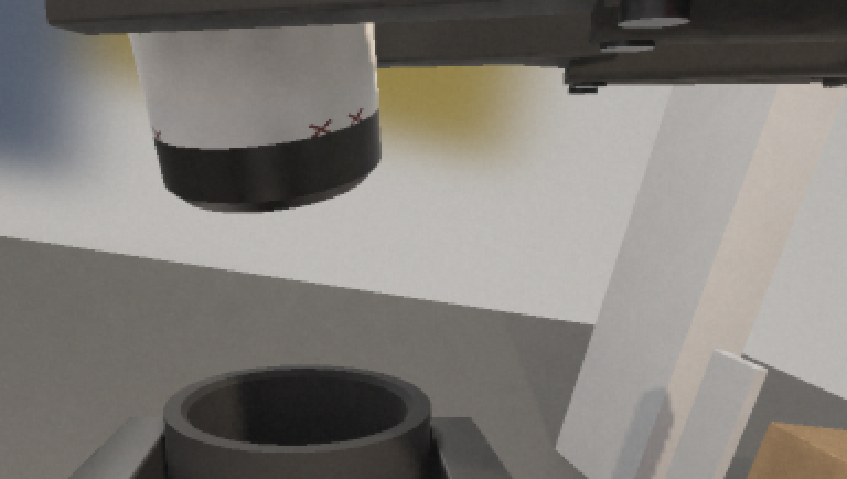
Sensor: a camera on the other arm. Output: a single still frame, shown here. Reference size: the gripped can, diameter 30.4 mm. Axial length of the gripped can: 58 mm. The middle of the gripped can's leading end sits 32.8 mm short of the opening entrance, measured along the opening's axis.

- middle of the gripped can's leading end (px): (275, 179)
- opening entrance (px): (298, 401)
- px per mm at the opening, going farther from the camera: 2.1
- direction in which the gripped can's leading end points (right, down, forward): [0.10, 0.83, 0.55]
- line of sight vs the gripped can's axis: 73°
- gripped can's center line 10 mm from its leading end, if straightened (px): (272, 103)
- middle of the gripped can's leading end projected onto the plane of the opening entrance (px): (281, 400)

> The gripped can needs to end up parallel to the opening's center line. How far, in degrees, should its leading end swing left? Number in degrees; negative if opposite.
7

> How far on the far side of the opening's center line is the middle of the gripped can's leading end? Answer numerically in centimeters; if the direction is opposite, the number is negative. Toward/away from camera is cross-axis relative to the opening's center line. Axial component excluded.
0.1

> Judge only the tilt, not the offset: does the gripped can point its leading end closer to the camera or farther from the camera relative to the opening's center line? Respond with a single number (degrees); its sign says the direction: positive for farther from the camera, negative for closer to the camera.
15

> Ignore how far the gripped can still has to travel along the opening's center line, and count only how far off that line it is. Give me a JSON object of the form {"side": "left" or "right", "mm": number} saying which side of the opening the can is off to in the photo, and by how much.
{"side": "left", "mm": 3}

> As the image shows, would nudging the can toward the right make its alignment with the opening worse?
No
